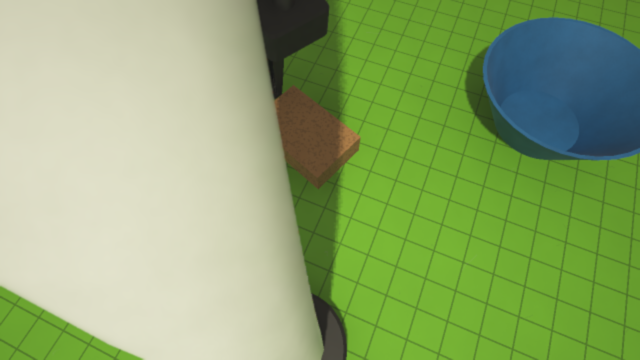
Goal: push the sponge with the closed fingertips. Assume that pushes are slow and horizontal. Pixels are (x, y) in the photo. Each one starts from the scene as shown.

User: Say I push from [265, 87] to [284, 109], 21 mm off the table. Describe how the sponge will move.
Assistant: It slides along with almost no turn.

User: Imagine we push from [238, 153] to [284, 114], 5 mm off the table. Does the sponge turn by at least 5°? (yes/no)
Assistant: yes

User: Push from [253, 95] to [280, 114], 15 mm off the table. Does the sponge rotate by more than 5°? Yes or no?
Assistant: No
